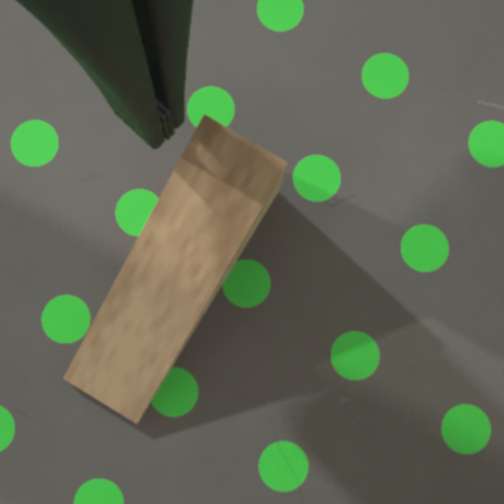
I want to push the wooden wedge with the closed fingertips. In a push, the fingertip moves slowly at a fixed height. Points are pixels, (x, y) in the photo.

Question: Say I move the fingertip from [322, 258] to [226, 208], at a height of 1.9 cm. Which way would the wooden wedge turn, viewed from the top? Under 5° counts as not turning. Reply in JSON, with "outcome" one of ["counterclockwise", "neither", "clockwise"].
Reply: {"outcome": "counterclockwise"}
